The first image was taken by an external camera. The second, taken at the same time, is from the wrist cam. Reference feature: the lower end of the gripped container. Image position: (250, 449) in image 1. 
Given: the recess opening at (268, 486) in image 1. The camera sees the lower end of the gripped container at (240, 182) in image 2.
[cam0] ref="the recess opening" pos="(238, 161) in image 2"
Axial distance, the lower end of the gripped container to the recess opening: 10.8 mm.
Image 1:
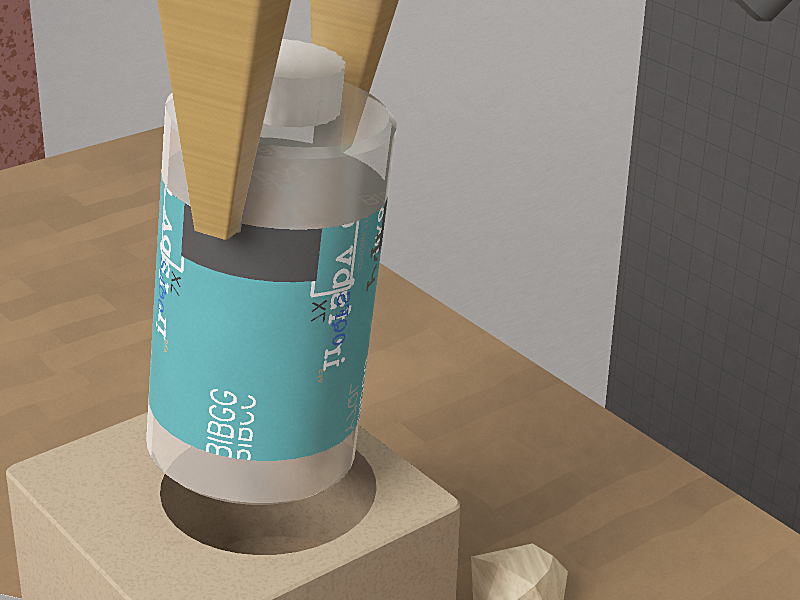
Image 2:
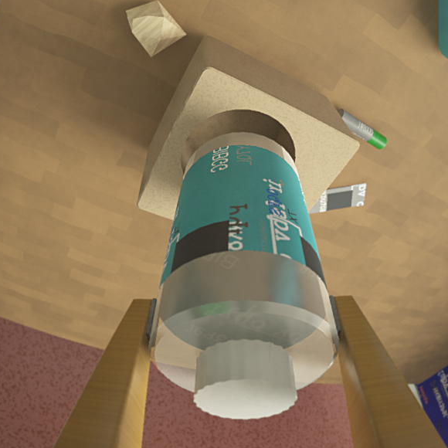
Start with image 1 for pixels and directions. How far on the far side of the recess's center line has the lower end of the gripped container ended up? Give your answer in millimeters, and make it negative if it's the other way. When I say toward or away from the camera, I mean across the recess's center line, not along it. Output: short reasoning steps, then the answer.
Image 1: leading end at (250, 449), recess at (268, 486)
Image 2: leading end at (240, 182), recess at (238, 161)
Let g be the gap along the axis, d the offset away from image 1's camera, and s the offset to the right in image 1
s ≈ -4.5 mm
In image 1 it looks 10.0 mm out along the axis: 0.8 g + 0.6 d = 10.0
In image 2 it looks -0.6 mm across the axis (right is positive): -0.93 d - 0.36 s = -0.6
Solving: g = 10.7 mm, d = 2.4 mm
Final answer: 2.4
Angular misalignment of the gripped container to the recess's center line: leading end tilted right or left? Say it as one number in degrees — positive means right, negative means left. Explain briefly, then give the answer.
Leading end at (250, 449)
50 mm back along its center line: (266, 283)
If it were straight, that would be at (245, 287)
The difference has a component of 20.9 px right
At about 3.97 px/mm, that's 20.9 / 3.97 = 5.3 mm
Its rear end leans asin(5.3 / 50) = 6° that way, so its leading end points left
Final answer: -6
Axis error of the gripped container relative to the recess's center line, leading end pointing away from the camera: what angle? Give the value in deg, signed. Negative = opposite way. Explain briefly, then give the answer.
If it were straight, the gripped container would be seen about 55° from end-on
It's seen about 57° from end-on
Its rear end leans 57 - 55 = 2° farther from the camera, so its leading end points closer to the camera
Final answer: -2
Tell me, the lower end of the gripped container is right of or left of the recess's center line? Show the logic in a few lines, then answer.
Leading end at (250, 449), recess at (268, 486)
Gap along the axis ≈ 10.8 mm
Pushed straight in, it lands at (252, 481)
Its miss has a component of 16.6 px left
Scale that way ≈ 3.71 px/mm
Offset = 16.6 / 3.71 = 4.5 mm
Final answer: left
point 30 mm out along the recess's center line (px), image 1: (266, 393)
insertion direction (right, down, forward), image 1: [-0.02, 0.86, 0.50]
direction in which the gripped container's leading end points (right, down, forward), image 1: [-0.12, 0.88, 0.45]
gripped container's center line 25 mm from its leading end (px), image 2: (241, 213)
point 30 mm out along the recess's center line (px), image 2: (244, 199)
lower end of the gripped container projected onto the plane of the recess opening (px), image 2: (239, 169)
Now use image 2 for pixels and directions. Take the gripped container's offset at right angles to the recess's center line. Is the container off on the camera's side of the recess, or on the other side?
the other side
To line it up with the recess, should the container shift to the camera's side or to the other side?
the camera's side
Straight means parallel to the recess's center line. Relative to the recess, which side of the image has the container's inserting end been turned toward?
Right
